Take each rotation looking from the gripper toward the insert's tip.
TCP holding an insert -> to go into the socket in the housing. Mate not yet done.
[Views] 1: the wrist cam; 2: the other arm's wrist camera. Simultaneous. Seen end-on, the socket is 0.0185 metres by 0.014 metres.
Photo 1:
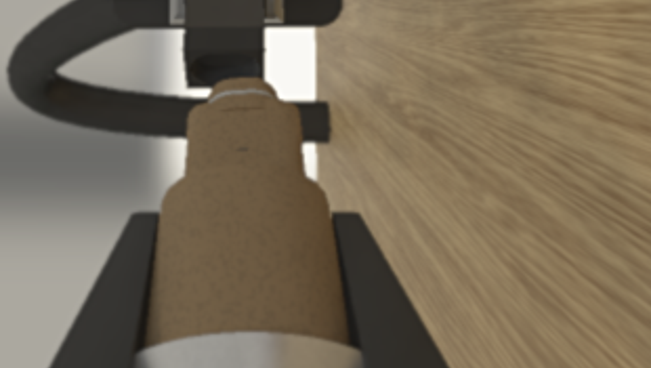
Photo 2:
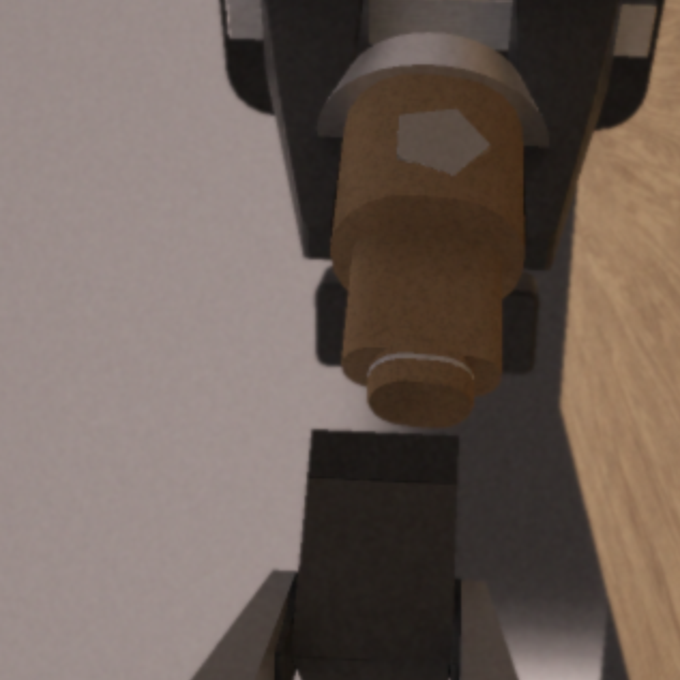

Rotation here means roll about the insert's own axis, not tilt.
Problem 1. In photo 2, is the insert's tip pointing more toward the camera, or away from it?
Toward

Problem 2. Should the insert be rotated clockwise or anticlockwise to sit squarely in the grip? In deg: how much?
4 degrees clockwise
